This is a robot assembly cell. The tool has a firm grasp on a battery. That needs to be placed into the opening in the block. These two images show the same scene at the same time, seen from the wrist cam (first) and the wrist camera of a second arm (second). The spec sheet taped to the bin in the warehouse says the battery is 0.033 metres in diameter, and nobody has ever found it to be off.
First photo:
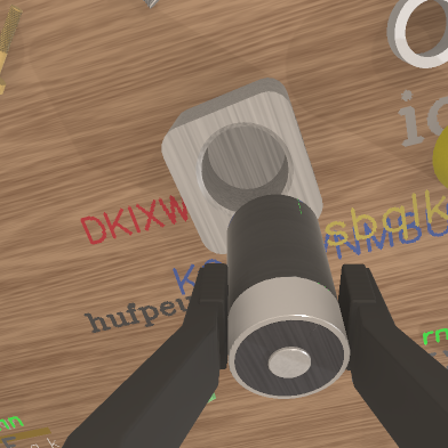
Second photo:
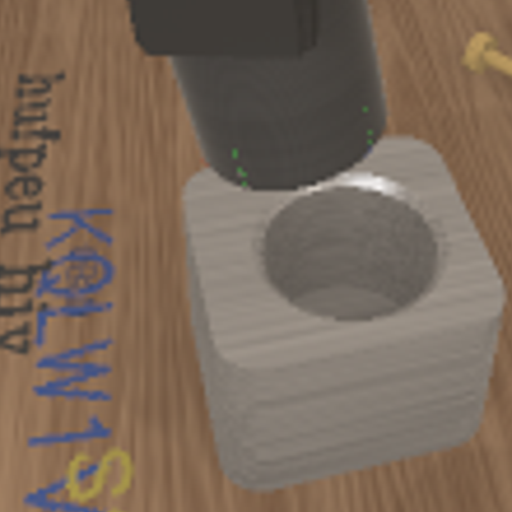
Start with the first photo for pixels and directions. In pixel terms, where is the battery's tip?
(273, 235)
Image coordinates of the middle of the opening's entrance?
(244, 172)
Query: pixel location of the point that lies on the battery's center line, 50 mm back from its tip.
(285, 332)
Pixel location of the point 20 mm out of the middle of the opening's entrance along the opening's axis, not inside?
(243, 187)
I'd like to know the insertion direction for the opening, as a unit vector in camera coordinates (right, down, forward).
[0.02, -0.50, 0.86]
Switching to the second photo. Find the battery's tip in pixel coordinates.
(293, 122)
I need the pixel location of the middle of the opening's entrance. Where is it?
(350, 242)
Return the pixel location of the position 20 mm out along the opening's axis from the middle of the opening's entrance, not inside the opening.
(355, 170)
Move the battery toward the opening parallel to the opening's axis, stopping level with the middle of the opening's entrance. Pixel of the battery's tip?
(290, 278)
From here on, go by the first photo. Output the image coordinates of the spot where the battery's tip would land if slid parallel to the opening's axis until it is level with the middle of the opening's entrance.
(271, 198)
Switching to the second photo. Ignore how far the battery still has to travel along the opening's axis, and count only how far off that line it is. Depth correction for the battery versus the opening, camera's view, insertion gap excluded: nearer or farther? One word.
farther
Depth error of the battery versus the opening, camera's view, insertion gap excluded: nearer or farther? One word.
nearer
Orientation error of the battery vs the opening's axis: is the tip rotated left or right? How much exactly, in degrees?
Right, 11°
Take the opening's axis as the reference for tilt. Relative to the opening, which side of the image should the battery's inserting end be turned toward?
Left
